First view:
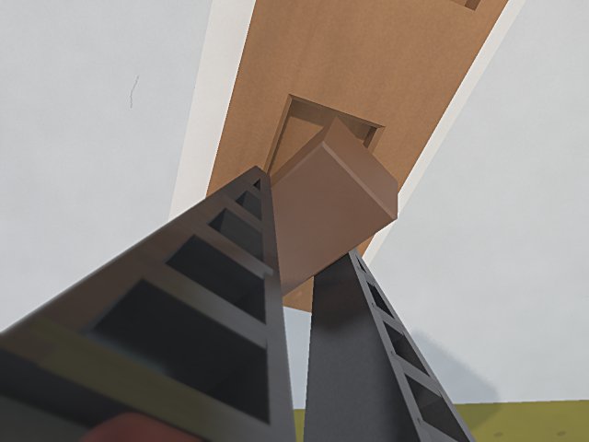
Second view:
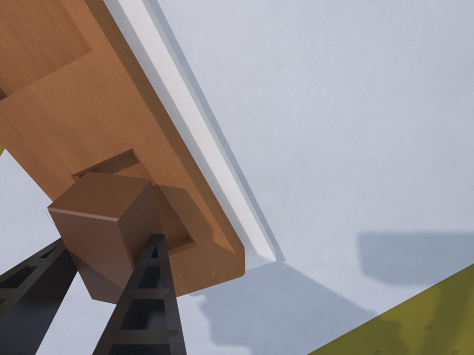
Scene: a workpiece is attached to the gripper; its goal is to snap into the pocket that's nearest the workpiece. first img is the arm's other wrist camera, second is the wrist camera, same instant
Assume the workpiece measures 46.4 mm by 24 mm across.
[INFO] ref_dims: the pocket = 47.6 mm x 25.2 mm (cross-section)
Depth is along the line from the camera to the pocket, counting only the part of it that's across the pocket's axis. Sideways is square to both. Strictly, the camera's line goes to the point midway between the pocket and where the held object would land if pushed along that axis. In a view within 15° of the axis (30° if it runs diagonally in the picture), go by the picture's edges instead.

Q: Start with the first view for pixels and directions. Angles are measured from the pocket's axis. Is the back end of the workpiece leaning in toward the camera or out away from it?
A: toward

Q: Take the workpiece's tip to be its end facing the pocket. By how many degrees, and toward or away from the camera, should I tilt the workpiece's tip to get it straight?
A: 5 degrees, toward the camera.

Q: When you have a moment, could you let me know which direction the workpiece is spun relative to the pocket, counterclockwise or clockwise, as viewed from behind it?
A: Clockwise

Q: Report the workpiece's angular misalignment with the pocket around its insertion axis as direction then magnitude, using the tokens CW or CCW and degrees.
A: CW 24

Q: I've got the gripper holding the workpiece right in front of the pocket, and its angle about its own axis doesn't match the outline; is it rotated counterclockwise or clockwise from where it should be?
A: It's rotated 24° clockwise from where it should be.

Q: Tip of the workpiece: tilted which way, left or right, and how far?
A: 13° to the right

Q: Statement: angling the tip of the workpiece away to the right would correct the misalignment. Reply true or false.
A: false
